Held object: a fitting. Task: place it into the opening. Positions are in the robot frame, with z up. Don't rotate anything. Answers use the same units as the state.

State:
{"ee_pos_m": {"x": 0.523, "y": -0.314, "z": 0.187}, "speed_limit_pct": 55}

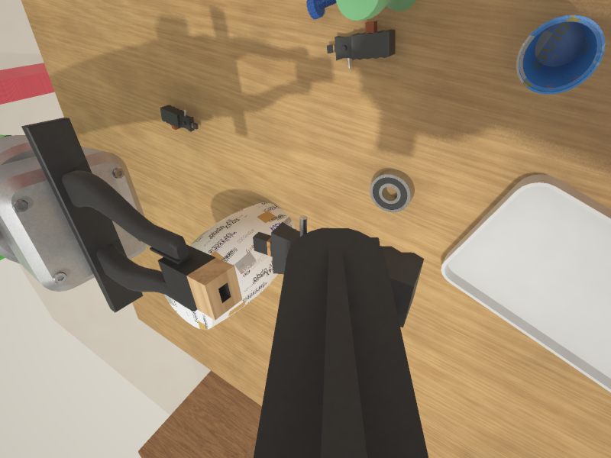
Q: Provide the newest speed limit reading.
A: 55%
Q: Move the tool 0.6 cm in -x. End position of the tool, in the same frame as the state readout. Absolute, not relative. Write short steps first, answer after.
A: Now at {"x": 0.523, "y": -0.314, "z": 0.187}
Move by {"x": -0.006, "y": 0.000, "z": 0.000}
x: 0.523 - 0.006 = 0.517
y: -0.314 + 0.000 = -0.314
z: 0.187 + 0.000 = 0.187
Answer: {"x": 0.517, "y": -0.314, "z": 0.187}
